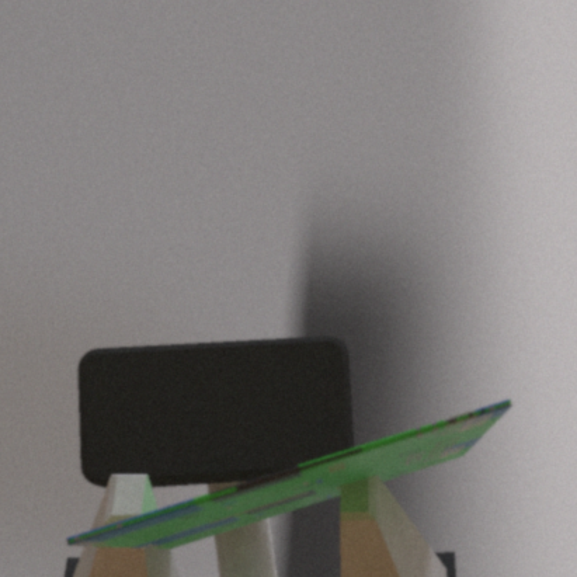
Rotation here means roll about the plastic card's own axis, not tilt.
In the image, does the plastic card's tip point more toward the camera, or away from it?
Toward
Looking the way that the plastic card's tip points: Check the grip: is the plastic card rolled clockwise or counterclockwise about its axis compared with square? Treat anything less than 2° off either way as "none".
Clockwise
